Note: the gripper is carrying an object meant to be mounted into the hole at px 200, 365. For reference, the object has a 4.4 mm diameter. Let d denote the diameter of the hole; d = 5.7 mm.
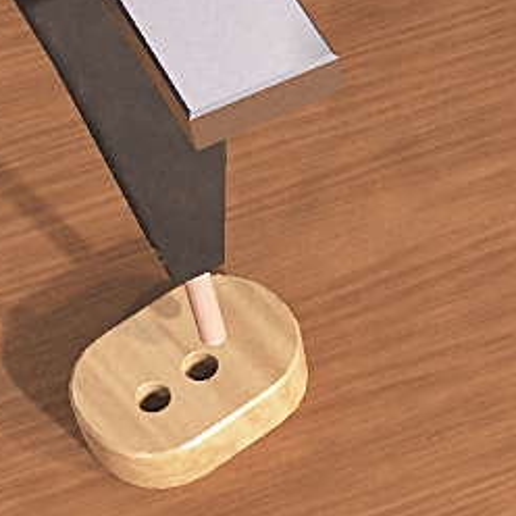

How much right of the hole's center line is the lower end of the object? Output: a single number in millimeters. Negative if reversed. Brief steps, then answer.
Leading end at (213, 336), hole at (200, 365)
Gap along the axis ≈ 6.0 mm
Pushed straight in, it lands at (218, 355)
Its miss has a component of 19.9 px right
Scale that way ≈ 6.03 px/mm
Offset = 19.9 / 6.03 = 3.3 mm
Answer: 3.3
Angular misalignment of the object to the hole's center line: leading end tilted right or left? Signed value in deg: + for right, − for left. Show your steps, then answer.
Leading end at (213, 336)
10 mm back along its center line: (203, 300)
If it were straight, that would be at (204, 302)
The difference has a component of 0.9 px left
At about 6.28 px/mm, that's 0.9 / 6.28 = 0.1 mm
Its top leans asin(0.1 / 10) = 1° that way, so its leading end points right
Answer: 1
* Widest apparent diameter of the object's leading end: 27 px
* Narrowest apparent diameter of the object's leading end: 21 px
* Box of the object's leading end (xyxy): [200, 325, 226, 347]
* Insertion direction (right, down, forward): [-0.05, 0.45, 0.89]
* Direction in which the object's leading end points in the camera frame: [-0.02, 0.49, 0.87]
